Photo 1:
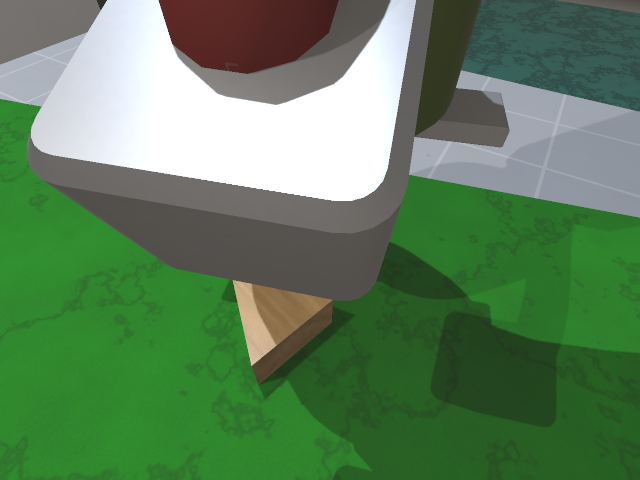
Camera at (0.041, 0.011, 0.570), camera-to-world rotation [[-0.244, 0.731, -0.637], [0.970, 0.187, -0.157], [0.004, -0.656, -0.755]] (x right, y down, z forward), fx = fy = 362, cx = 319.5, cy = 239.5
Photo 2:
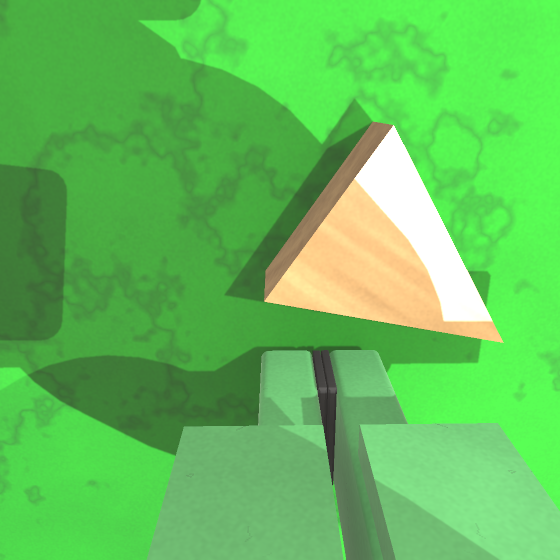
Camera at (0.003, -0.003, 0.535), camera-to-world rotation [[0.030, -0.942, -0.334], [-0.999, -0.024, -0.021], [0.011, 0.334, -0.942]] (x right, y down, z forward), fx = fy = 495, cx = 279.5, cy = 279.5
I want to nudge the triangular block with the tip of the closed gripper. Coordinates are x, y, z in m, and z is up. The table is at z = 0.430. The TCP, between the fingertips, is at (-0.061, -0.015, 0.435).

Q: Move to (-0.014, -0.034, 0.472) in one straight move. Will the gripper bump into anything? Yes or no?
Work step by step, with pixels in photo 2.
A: Path of the gripper's tip: (319, 395) to (504, 243)
Height above the table: 0.005 m to 0.042 m
After 0.016 m, a finger hits the triangular block at (413, 319).
Answer: Yes
